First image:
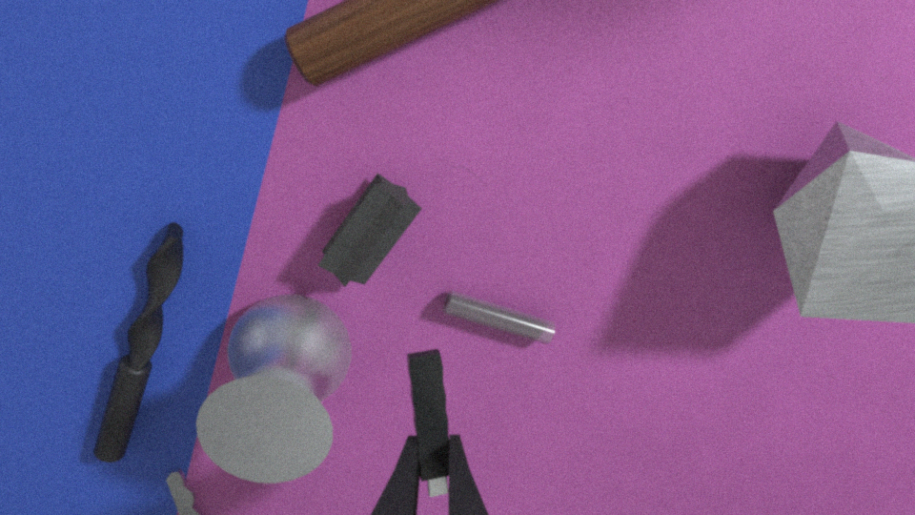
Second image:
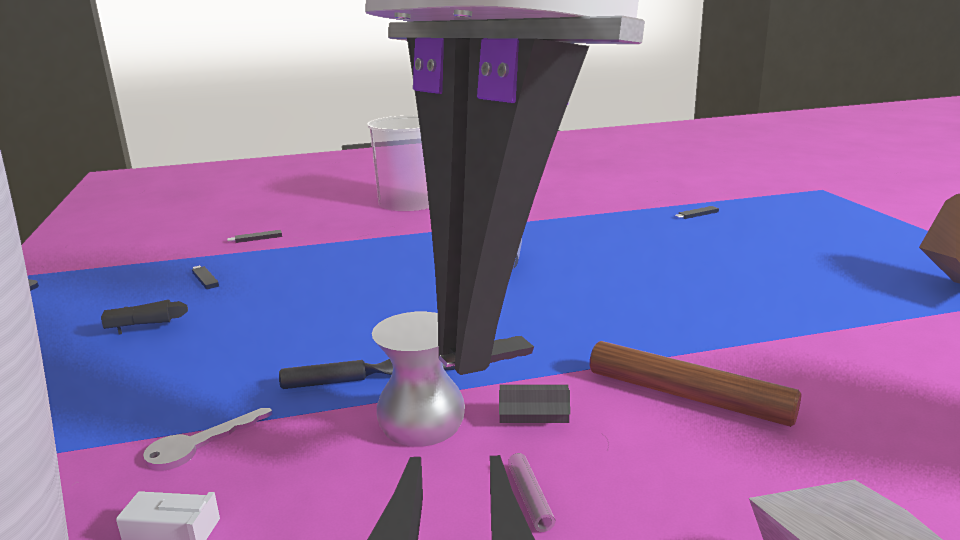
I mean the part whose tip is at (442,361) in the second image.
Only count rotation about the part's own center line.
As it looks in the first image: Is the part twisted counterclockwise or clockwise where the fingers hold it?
counterclockwise
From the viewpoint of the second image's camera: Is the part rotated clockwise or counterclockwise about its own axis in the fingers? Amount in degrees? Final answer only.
clockwise, 13°
